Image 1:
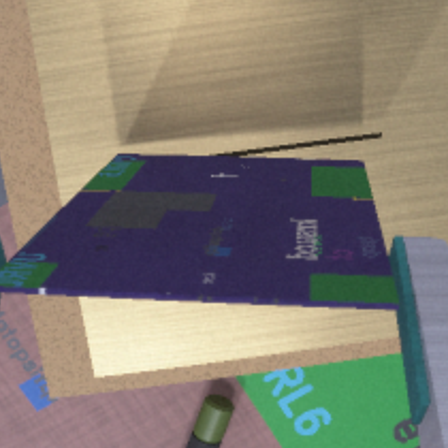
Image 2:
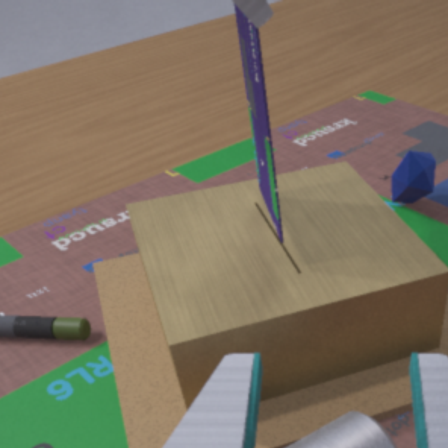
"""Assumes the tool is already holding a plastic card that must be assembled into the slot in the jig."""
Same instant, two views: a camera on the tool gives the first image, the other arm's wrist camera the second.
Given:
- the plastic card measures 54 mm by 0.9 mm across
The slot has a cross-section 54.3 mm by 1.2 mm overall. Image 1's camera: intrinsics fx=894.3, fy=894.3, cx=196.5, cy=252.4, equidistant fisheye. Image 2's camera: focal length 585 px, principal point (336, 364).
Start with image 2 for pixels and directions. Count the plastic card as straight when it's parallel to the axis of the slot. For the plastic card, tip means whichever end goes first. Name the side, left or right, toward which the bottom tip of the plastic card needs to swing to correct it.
left
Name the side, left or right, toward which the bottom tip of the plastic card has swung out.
right
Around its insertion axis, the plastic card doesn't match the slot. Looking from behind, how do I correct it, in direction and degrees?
Counter-clockwise by 8°
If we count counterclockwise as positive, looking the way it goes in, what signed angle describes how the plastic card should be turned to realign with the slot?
8°
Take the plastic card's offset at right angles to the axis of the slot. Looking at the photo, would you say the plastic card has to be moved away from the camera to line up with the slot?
No
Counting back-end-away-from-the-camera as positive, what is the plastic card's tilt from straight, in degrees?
7 degrees
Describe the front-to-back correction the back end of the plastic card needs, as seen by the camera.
Leaning toward the camera
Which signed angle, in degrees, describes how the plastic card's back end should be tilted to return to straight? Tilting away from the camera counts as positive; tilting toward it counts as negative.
-7°
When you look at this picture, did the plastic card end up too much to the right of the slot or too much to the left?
left
